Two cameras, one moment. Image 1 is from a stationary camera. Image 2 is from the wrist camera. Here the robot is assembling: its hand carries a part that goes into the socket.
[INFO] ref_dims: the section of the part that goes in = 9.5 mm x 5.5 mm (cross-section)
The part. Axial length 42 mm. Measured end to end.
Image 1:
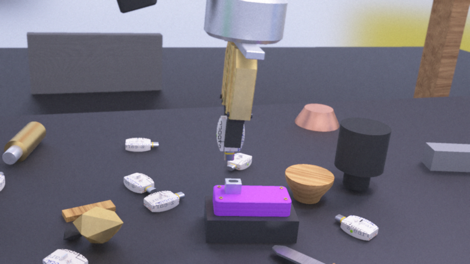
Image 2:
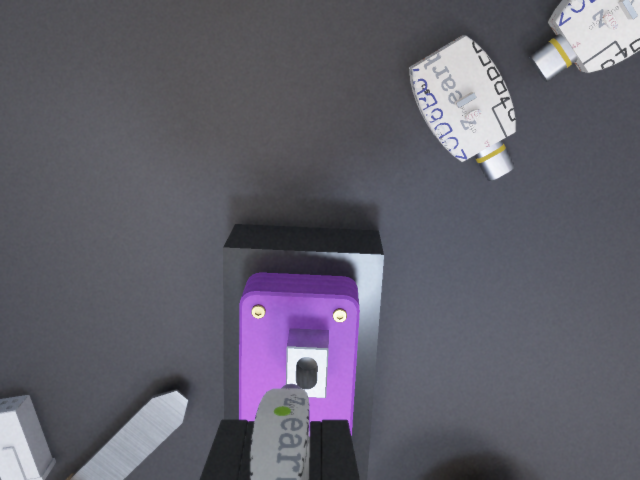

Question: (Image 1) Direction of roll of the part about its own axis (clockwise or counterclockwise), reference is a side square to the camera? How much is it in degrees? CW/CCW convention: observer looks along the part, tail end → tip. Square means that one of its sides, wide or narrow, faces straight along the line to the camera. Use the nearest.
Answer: Unclear from this view: probably between 4° clockwise and 42° counterclockwise. A closer look or another angle would help.
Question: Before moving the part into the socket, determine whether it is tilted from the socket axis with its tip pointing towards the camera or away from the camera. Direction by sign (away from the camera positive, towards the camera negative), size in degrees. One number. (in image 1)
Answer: 0
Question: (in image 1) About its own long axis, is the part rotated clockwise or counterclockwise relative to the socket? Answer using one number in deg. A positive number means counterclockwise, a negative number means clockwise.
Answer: 2
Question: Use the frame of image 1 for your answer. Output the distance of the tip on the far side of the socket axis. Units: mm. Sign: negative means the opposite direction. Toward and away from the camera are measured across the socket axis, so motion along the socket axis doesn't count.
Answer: -3.4
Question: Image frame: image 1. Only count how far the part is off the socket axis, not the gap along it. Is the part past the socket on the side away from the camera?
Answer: No
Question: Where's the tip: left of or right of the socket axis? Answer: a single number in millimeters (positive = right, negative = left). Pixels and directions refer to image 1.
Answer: -5.5
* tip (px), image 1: [229, 159]
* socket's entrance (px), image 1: [233, 181]
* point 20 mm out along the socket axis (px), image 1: [234, 162]
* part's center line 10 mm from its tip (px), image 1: [229, 149]
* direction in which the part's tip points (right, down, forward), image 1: [-0.05, 0.93, 0.36]
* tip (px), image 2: [291, 401]
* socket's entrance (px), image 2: [306, 373]
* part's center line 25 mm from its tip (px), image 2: [283, 469]
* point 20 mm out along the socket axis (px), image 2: [303, 415]
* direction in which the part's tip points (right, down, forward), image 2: [0.02, -0.29, 0.96]
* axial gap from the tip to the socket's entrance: 23.4 mm
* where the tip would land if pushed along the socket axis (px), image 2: [297, 352]
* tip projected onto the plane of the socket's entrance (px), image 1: [227, 182]
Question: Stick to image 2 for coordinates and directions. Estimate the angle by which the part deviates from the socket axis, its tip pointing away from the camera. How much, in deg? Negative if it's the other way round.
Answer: 1
